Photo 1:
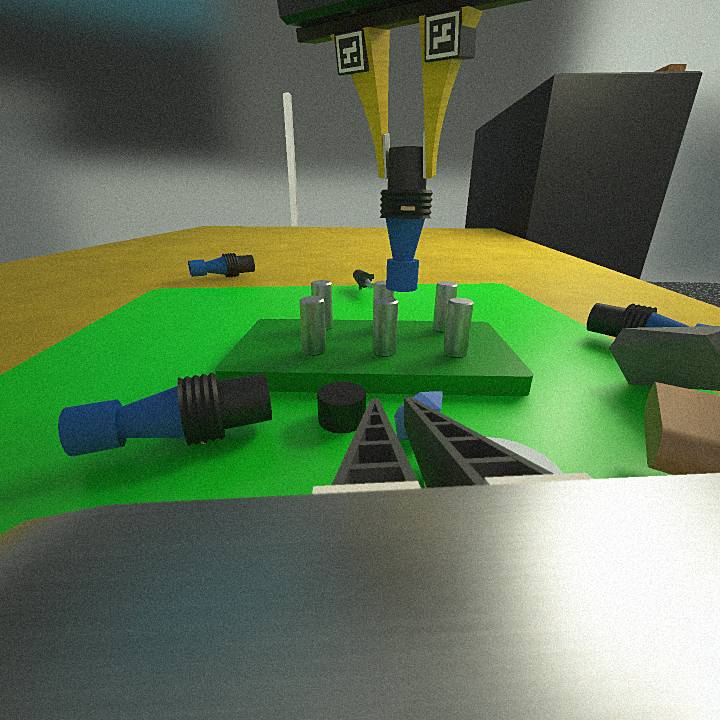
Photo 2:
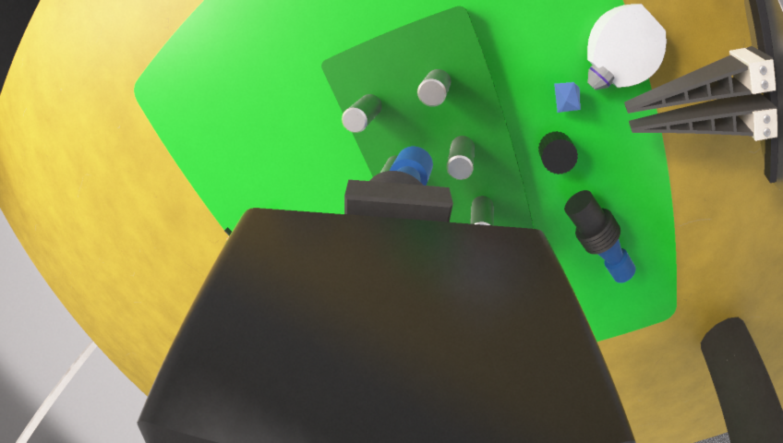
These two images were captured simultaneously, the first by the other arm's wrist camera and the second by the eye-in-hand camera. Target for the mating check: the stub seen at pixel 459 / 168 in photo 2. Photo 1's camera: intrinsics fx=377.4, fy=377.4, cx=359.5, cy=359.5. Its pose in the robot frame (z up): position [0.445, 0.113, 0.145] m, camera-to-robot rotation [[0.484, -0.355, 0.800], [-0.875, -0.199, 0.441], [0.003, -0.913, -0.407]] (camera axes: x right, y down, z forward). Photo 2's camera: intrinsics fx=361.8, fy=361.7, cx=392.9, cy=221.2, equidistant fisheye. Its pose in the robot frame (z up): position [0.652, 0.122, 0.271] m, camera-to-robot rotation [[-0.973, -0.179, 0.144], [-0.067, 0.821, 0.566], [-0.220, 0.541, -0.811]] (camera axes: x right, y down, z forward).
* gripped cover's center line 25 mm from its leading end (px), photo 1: (403, 249)
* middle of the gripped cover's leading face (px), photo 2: (414, 163)
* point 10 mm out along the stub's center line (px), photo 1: (386, 283)
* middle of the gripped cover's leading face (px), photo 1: (401, 288)
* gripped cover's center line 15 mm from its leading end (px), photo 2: (409, 174)
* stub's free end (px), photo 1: (385, 299)
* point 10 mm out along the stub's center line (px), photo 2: (458, 176)
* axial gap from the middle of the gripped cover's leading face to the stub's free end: 1.4 mm
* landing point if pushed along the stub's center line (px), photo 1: (401, 290)
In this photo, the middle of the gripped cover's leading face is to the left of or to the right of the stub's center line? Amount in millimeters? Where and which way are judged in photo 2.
25.3 mm left
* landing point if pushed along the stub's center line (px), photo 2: (415, 162)
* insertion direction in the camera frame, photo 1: [0.00, 0.91, 0.41]
